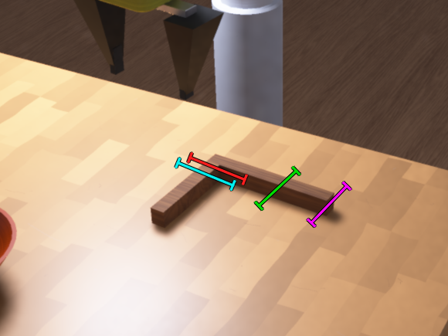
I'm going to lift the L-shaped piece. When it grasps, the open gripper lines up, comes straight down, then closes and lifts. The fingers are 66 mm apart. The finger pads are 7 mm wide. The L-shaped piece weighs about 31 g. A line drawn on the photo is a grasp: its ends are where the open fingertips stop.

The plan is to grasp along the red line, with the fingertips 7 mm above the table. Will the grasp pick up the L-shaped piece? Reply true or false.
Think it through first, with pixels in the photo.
Open fingertips: (190, 157) and (244, 179)
Way in: a finger hits the L-shaped piece at (242, 173).
Answer: false
